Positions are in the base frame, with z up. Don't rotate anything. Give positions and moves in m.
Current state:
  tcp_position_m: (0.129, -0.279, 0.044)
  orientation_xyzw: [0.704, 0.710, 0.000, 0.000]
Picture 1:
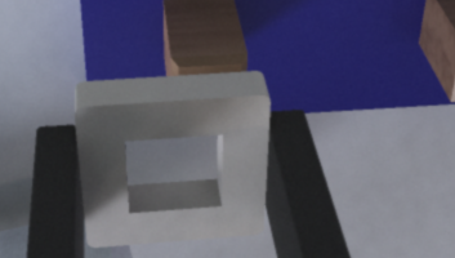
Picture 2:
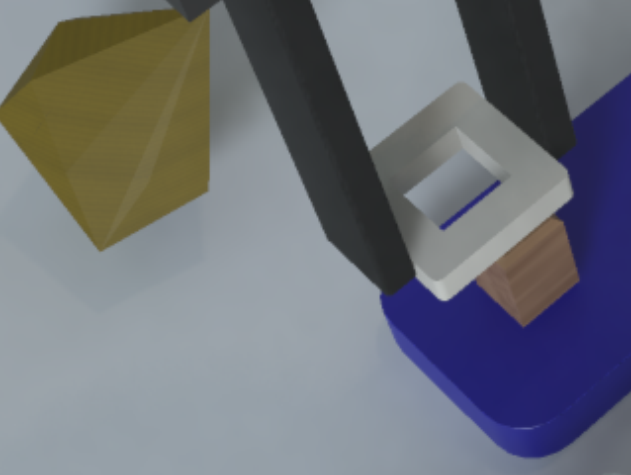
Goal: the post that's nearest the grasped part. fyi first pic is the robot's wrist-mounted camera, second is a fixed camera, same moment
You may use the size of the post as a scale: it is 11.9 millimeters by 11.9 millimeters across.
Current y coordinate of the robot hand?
-0.279
